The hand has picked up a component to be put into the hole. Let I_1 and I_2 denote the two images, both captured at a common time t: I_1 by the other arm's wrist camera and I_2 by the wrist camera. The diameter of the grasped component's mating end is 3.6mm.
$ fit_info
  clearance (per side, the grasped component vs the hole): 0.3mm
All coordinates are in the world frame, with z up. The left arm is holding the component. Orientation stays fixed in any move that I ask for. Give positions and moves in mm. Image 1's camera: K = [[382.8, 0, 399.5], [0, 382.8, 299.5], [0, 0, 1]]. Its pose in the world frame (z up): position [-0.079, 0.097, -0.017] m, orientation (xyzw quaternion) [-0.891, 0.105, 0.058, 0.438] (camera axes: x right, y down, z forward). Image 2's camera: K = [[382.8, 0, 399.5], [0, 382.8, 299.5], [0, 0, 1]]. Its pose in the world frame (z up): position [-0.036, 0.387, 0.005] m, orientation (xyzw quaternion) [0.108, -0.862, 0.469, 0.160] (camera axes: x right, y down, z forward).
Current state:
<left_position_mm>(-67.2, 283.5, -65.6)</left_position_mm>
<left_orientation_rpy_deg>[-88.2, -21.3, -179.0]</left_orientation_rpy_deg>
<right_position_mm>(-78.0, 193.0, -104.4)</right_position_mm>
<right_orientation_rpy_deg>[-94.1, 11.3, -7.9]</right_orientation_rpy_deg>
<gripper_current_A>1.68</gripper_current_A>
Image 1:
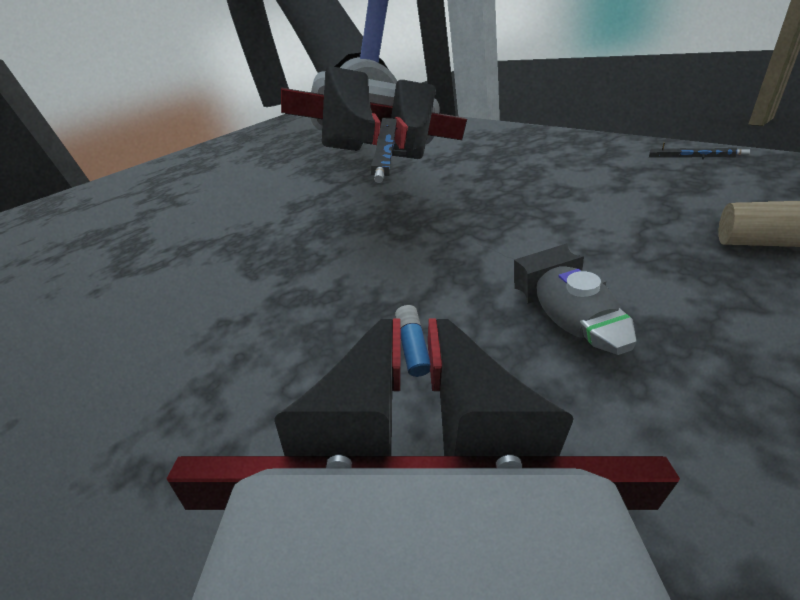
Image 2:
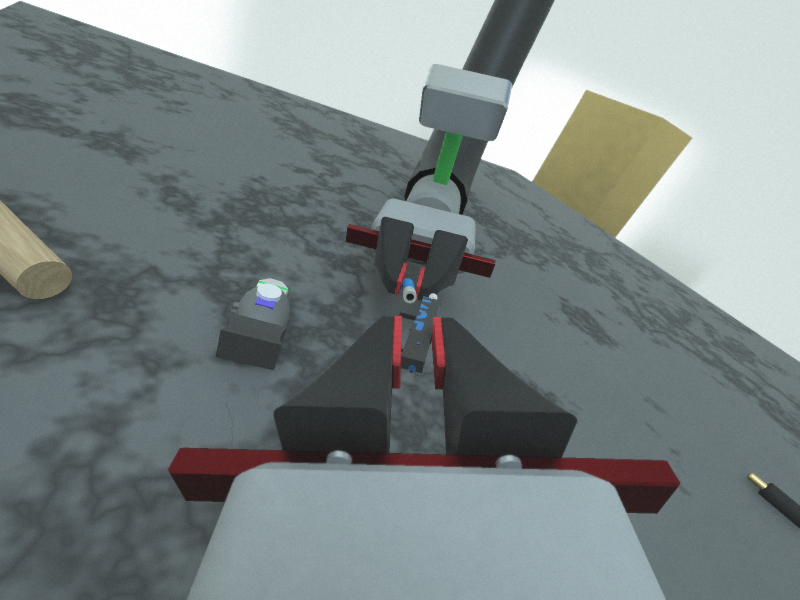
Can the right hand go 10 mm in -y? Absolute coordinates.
(-78.0, 183.0, -104.4)

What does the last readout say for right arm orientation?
[-94.1, 11.3, -7.9]

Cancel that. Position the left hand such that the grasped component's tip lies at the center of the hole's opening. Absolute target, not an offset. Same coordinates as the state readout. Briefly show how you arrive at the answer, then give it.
Now at (-67.2, 283.5, -65.6)
Move by (-1.9, -47.4, -31.4)
x: -67.2 - 1.9 = -69.1
y: 283.5 - 47.4 = 236.1
z: -65.6 - 31.4 = -97.0
Answer: (-69.1, 236.1, -97.0)
